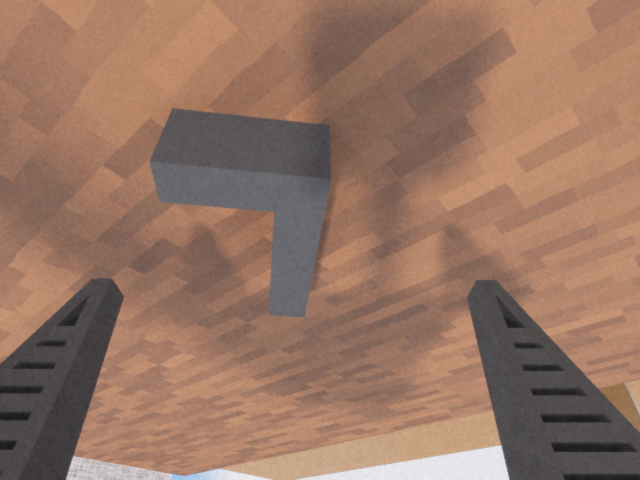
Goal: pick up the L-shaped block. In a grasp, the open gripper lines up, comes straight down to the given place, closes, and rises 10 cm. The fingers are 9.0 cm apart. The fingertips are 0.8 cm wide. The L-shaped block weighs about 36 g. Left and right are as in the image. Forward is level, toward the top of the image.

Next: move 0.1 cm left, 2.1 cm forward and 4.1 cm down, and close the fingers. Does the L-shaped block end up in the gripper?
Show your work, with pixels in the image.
Open fingertips: (131, 124) and (452, 125)
Their height above the table: 1.0 cm
Way in: clear.
The fingers overlap it by 1.5 cm from their tips.
They meet a corner or a slope.
That's too steep for friction to hold.
Answer: No

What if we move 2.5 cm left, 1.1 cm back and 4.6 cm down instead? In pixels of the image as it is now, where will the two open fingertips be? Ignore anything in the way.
(100, 195) and (358, 196)

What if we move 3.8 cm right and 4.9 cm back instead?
(281, 365) and (540, 366)

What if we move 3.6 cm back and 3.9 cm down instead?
(187, 253) and (420, 254)
